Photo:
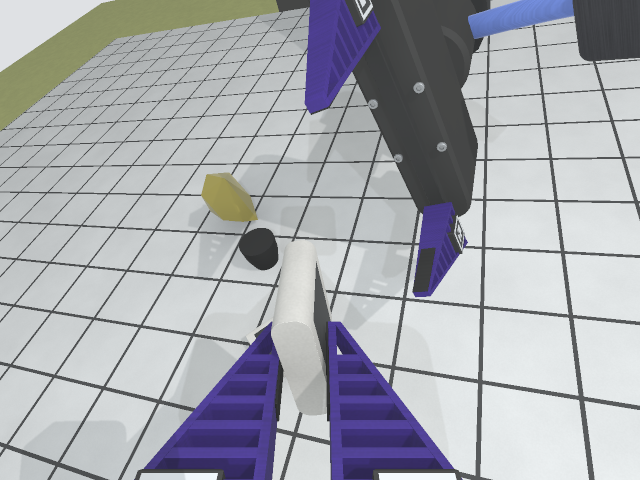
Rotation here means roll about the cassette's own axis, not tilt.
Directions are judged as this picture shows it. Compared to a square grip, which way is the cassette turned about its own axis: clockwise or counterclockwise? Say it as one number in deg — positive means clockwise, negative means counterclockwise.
-11

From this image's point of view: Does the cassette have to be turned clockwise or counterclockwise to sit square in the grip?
Clockwise

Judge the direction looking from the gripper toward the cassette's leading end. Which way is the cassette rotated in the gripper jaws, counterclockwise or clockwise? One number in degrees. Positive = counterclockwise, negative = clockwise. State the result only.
+11

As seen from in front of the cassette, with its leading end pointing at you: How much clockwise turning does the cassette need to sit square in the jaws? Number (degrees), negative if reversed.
-11
